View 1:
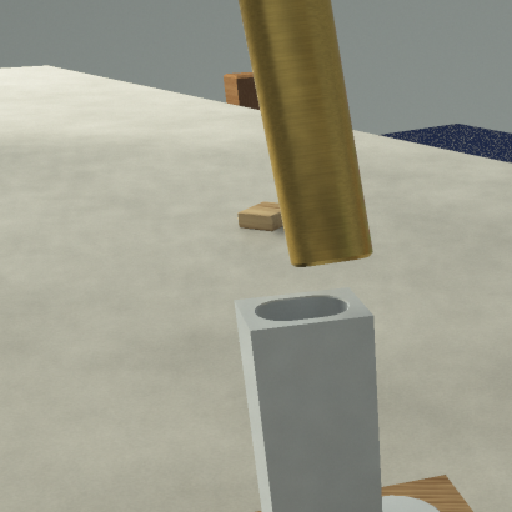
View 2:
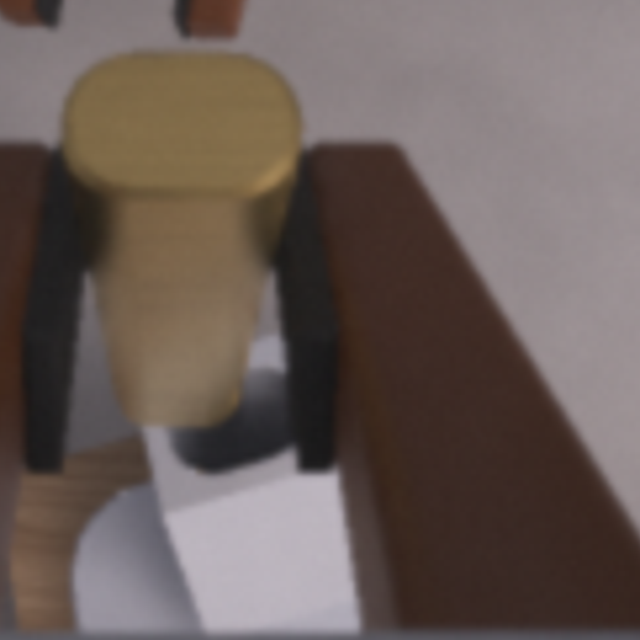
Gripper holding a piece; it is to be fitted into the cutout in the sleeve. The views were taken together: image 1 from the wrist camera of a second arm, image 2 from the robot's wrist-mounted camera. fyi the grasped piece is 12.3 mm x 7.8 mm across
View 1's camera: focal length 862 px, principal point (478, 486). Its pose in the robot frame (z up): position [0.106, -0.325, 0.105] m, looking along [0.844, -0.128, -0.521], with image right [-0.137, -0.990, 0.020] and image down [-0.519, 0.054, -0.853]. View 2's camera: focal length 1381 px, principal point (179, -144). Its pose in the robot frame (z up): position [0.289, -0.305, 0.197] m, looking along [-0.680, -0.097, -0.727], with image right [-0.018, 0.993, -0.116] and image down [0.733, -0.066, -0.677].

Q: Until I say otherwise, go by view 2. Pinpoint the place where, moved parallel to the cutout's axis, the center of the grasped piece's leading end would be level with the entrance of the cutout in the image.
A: (185, 413)
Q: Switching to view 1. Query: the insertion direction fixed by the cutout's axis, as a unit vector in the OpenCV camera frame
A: [-0.02, 0.85, 0.52]
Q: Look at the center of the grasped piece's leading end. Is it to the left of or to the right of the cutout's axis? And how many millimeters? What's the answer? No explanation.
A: 5.1 mm right
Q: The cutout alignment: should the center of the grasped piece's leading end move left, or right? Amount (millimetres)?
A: 5.1 mm left
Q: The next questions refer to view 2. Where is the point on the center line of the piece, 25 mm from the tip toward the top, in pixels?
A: (178, 330)
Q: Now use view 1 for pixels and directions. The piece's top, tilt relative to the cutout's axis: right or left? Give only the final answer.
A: left
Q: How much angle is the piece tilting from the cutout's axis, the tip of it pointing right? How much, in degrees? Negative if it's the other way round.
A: 6.4
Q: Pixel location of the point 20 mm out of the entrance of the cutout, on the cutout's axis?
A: (290, 171)
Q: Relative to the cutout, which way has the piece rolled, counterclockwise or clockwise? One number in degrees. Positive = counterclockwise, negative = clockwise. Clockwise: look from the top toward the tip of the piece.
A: -14.4
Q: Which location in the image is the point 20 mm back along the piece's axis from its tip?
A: (306, 117)
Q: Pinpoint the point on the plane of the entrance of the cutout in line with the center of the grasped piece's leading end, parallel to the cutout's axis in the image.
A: (336, 307)
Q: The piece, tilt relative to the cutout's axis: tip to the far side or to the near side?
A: near side
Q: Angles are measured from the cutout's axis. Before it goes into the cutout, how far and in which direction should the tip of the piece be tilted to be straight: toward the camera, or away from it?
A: 13.0° away from the camera
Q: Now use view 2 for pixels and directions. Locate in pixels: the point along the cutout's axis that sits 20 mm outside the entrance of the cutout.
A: (216, 330)
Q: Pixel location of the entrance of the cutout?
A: (235, 417)
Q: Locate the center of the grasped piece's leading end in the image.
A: (177, 384)
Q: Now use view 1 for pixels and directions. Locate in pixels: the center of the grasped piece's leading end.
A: (332, 261)
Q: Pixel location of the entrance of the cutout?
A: (302, 307)
